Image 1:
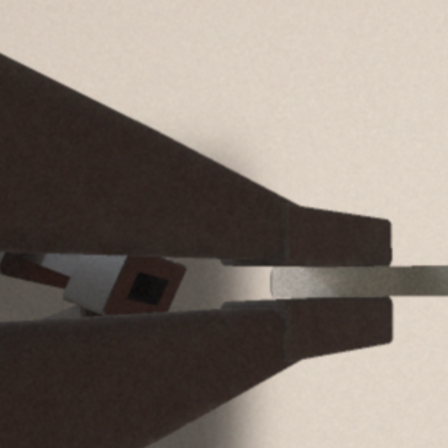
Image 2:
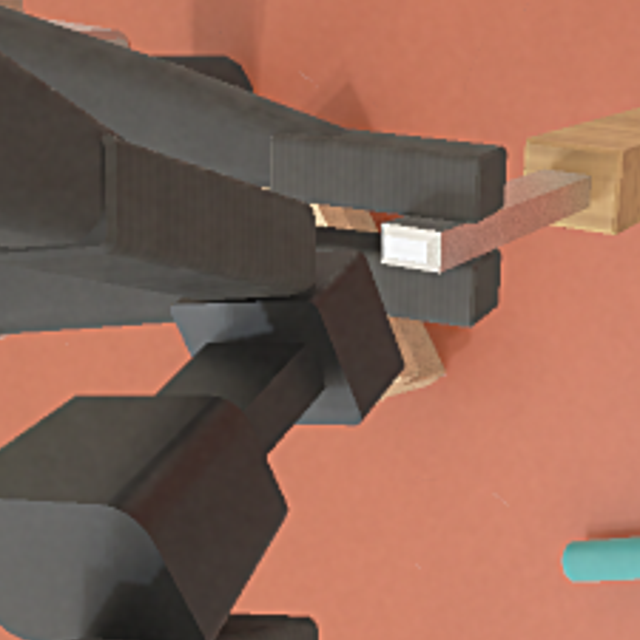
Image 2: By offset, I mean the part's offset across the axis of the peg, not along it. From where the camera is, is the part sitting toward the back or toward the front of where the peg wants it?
front
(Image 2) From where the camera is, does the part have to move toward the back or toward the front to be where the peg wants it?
back
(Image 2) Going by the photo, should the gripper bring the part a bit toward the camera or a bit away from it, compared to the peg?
A bit away from the camera, 6.6 mm.
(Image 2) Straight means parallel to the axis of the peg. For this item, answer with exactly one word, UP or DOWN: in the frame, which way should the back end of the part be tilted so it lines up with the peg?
UP
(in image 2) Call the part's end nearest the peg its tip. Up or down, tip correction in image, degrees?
Down 17°
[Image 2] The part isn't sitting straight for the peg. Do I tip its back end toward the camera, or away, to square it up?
Toward
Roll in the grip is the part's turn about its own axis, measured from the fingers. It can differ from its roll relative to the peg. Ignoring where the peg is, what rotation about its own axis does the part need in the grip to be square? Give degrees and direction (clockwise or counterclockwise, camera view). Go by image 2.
2° counterclockwise
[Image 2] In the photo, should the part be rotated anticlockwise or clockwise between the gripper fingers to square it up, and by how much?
It should be rotated 2° anticlockwise between the fingers.
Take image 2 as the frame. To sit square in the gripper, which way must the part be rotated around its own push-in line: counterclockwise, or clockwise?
It must be rotated counterclockwise, by 2 degrees.
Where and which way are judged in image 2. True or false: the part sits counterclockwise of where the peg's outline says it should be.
True.
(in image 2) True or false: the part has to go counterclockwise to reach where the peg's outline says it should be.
False.
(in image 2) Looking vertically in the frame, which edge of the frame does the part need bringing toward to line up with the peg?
The top edge
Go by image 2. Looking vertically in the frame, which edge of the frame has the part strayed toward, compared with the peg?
The bottom edge
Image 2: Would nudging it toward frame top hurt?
No
